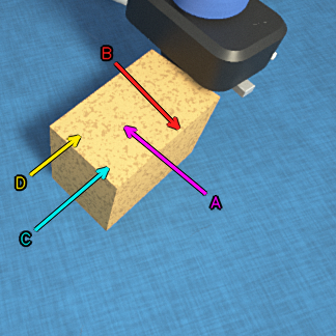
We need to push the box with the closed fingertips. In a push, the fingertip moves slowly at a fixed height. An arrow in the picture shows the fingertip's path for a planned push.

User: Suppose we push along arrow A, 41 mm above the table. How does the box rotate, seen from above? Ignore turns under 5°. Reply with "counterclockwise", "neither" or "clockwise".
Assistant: neither
